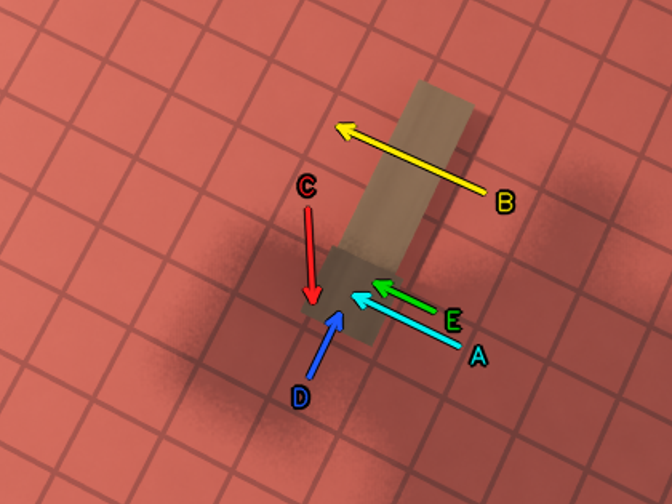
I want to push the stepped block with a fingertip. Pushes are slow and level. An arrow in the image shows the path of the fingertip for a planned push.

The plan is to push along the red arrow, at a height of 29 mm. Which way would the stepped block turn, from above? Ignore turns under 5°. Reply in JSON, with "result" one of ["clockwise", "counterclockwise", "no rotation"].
{"result": "counterclockwise"}
